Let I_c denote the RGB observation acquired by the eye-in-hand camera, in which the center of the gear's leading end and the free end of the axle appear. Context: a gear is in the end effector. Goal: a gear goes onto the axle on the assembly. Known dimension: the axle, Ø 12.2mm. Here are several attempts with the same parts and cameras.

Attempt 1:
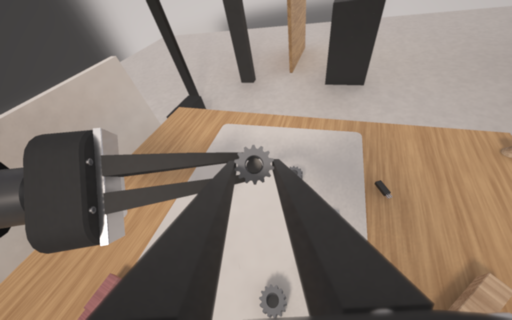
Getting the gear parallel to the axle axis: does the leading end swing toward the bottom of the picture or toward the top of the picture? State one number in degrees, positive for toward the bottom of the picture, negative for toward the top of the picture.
0
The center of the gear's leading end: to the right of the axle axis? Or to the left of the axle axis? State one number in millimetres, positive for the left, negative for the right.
0
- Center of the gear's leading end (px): (254, 165)
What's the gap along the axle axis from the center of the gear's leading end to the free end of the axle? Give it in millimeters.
Hard to tell when looking along the axis: about 0 to 5 mm. A side view would settle it.

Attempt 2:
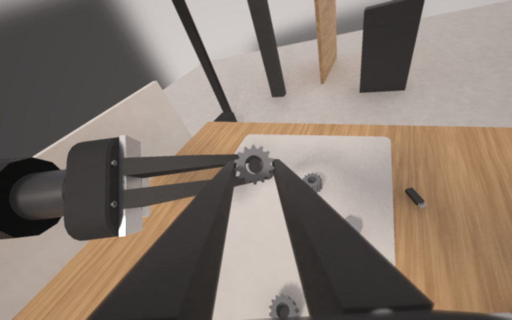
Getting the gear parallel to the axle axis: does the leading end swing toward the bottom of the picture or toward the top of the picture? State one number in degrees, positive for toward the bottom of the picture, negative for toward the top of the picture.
4
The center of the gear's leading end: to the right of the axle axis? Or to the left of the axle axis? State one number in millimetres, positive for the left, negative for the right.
0
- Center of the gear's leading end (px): (254, 165)
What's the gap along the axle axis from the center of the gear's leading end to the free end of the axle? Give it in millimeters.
Hard to tell when looking along the axis: about 0 to 10 mm. A side view would settle it.
